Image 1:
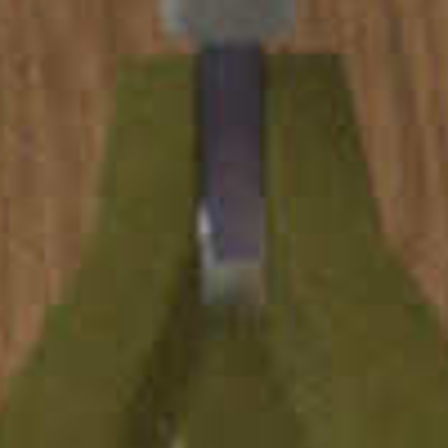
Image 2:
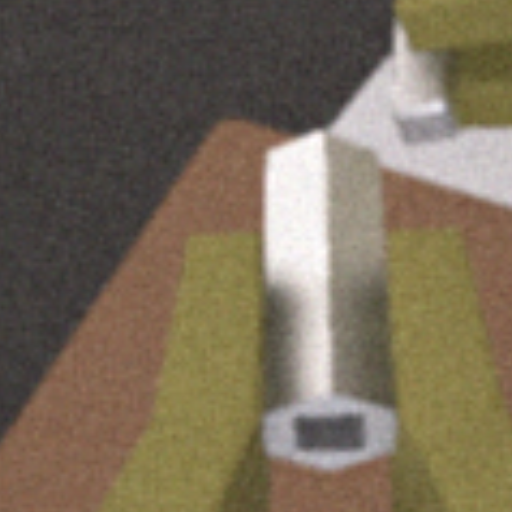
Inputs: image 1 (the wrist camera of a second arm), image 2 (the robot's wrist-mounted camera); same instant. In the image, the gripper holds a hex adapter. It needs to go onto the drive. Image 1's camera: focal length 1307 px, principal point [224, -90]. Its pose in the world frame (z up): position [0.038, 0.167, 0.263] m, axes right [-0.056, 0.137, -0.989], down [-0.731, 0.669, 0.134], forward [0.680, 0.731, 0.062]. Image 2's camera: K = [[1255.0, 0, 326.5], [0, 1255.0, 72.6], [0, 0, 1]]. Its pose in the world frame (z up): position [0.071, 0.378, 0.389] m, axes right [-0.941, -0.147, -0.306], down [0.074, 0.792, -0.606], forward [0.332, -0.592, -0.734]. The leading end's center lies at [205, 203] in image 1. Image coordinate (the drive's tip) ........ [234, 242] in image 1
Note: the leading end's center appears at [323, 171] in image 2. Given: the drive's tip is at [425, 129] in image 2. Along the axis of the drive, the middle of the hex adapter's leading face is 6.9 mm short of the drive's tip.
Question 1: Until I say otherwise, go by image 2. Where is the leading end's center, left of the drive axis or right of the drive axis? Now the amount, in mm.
Left, 11 mm
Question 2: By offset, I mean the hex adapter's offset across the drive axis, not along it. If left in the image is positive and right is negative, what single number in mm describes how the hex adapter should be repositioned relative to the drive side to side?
-11 mm
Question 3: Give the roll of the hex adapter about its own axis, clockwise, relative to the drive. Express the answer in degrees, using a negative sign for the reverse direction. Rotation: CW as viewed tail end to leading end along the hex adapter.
18.1
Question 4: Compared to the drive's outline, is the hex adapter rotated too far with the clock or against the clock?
with
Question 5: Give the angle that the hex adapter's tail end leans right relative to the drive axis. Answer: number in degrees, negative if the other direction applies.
5.2
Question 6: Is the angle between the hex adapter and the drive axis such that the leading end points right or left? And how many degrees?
Left, 5.2 degrees
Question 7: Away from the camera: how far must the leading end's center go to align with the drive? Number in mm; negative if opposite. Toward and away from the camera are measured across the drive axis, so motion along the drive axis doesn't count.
0
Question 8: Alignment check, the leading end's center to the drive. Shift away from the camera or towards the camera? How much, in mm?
0 mm
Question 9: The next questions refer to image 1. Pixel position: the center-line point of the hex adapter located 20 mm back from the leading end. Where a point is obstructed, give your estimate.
[215, 309]
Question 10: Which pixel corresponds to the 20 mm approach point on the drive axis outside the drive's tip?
[236, 343]
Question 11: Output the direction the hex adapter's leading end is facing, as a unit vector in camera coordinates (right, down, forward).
[-0.06, -0.81, -0.58]
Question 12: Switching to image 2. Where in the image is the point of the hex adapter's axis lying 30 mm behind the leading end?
[329, 413]
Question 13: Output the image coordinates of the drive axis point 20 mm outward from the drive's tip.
[422, 270]
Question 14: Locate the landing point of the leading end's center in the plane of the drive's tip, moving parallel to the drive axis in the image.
[327, 126]
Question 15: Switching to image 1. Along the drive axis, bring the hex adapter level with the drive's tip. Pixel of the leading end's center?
[203, 166]
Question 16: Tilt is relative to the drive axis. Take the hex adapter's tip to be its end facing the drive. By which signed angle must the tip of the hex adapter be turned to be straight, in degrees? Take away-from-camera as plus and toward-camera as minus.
-4.8°
